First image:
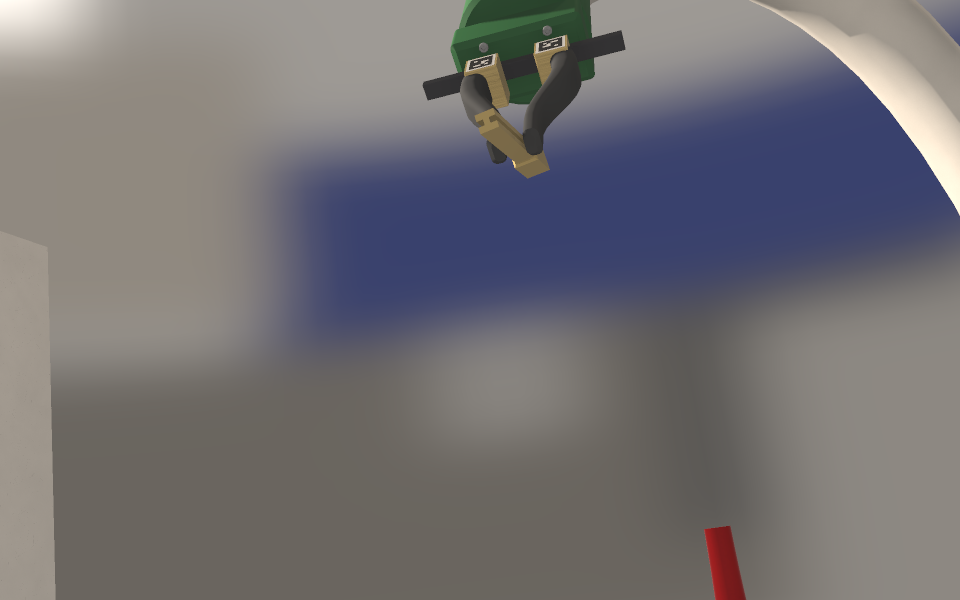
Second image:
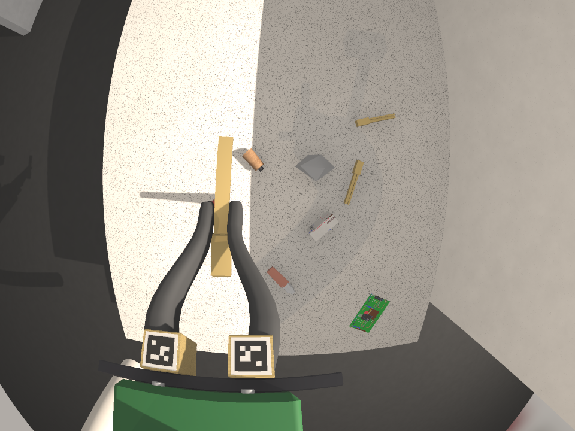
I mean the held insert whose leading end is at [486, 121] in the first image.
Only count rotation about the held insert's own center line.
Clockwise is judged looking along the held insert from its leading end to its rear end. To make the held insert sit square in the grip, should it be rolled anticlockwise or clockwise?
Clockwise

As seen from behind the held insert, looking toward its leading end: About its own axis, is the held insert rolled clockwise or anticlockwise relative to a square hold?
Clockwise
